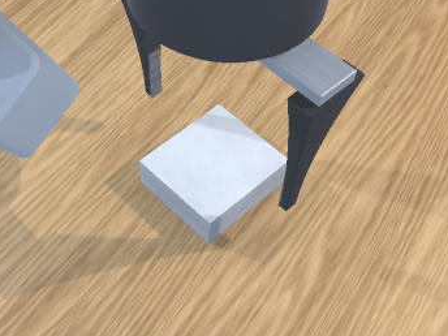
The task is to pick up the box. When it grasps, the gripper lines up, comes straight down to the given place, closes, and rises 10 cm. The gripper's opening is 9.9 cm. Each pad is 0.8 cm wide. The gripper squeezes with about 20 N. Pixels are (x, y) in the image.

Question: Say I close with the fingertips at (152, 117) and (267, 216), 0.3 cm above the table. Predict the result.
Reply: It's held firmly, and lifts cleanly.
